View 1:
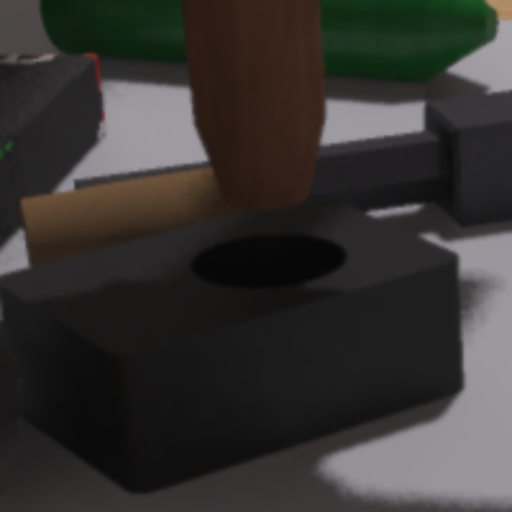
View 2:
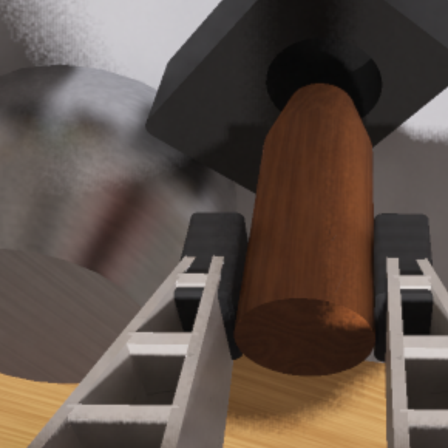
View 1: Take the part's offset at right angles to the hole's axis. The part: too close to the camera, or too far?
Too far
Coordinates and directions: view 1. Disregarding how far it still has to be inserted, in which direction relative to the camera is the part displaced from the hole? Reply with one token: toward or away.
away
